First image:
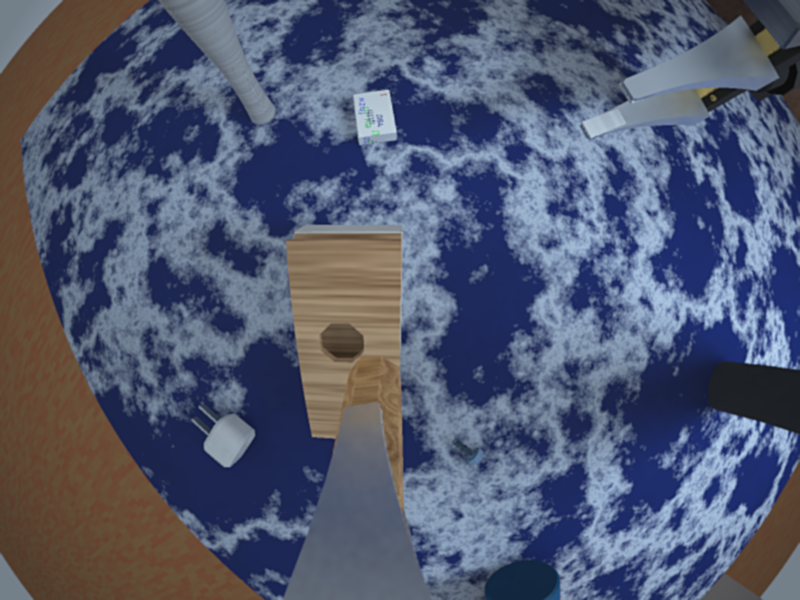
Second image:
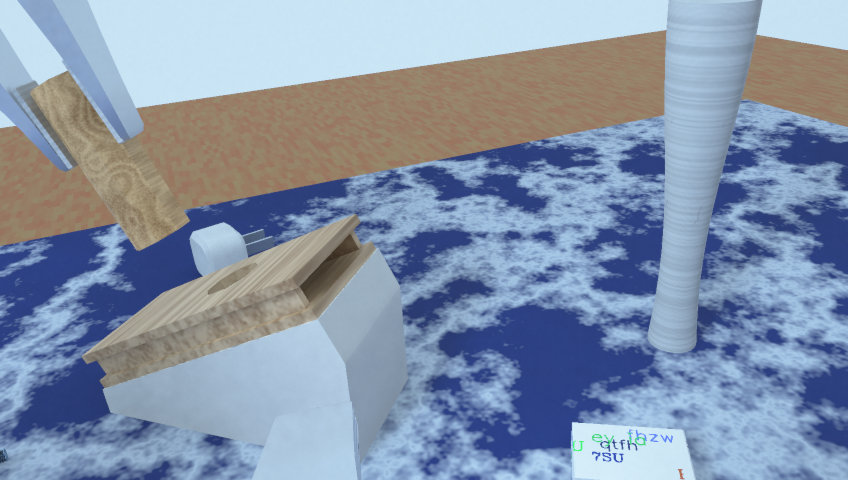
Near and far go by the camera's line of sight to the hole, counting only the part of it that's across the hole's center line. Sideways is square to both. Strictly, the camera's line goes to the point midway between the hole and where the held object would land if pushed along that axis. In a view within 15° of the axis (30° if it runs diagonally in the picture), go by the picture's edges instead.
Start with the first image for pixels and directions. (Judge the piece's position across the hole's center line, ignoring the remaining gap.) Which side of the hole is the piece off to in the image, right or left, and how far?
Right, 17 mm
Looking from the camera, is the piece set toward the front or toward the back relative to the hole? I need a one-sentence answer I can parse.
It is set toward the front.
